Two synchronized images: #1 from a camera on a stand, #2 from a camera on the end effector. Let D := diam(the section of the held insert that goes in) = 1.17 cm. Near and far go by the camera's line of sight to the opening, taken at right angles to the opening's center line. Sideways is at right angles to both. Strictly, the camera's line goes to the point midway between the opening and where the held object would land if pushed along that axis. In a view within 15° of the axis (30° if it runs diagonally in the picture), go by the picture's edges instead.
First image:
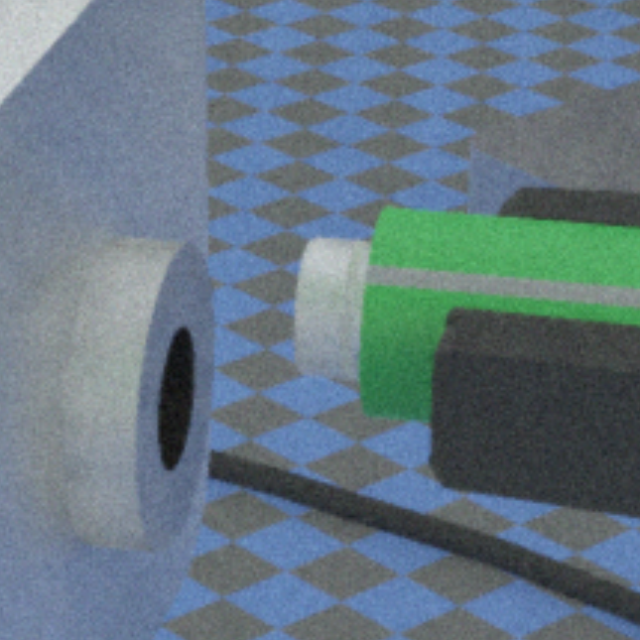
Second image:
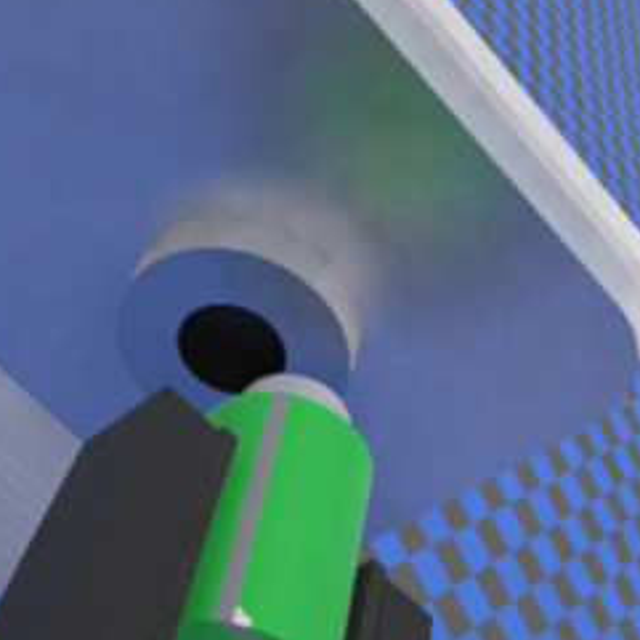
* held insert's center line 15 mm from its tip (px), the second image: (266, 527)
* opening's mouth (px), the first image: (176, 398)
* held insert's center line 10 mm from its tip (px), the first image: (423, 316)
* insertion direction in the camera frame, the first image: [-0.97, -0.12, 0.20]
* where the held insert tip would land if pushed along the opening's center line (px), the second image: (313, 355)
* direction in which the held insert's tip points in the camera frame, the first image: [-0.98, -0.11, 0.16]
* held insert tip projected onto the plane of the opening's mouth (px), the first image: (192, 294)
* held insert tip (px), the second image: (294, 416)
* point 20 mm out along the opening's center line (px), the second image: (183, 480)
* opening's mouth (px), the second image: (231, 350)
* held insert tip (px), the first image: (306, 306)
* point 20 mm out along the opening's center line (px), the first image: (408, 423)

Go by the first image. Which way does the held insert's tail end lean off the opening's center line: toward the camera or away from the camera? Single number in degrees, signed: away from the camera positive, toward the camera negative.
+2
